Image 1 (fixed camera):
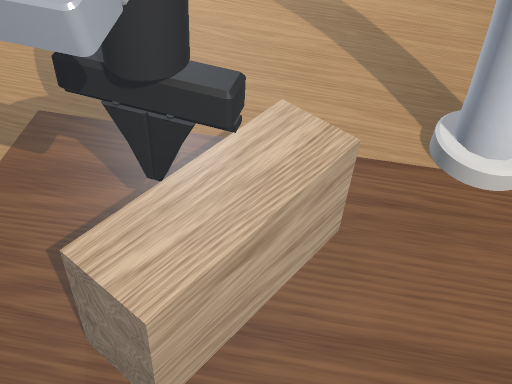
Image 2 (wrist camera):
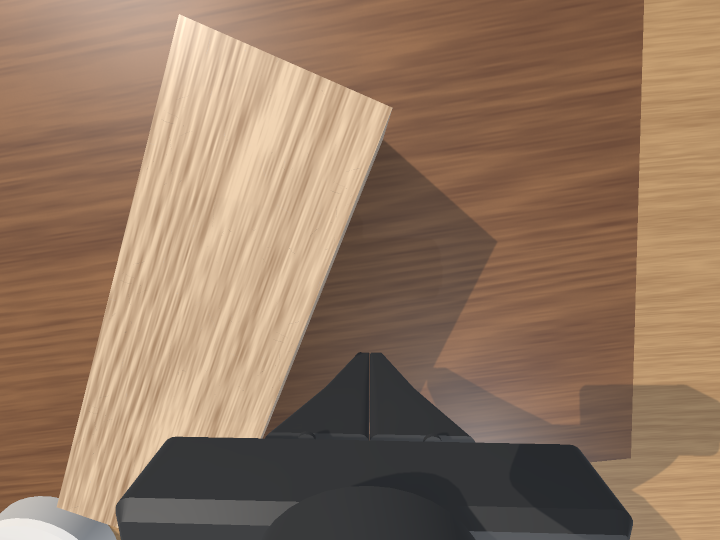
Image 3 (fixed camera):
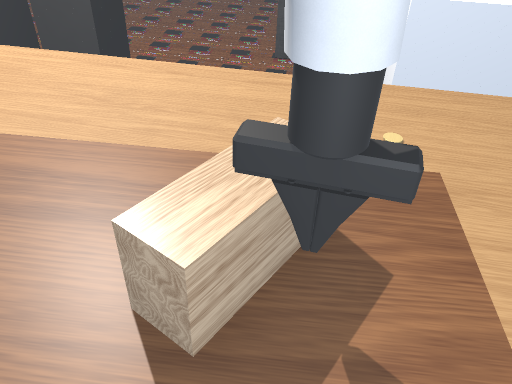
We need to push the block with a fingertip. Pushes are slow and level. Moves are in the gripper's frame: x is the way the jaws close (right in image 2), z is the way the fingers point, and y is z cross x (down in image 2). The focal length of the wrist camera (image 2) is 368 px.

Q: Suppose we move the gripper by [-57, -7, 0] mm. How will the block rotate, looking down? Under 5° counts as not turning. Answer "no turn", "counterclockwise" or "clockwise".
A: clockwise
